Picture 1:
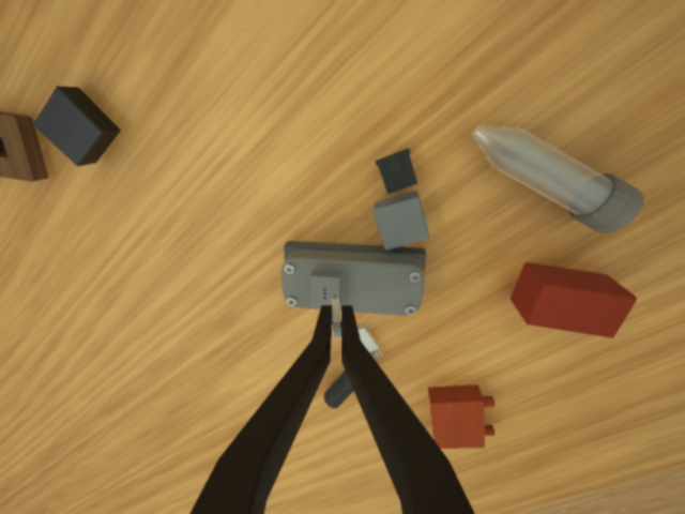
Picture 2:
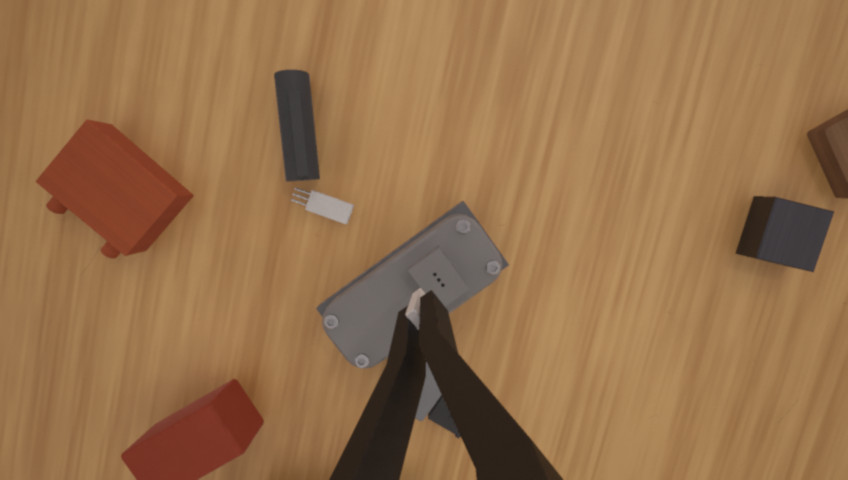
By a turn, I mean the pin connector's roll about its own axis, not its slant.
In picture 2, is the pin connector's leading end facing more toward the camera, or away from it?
Away
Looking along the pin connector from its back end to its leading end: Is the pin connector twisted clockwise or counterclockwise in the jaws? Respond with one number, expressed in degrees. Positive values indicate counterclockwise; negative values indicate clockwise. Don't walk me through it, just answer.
3.5
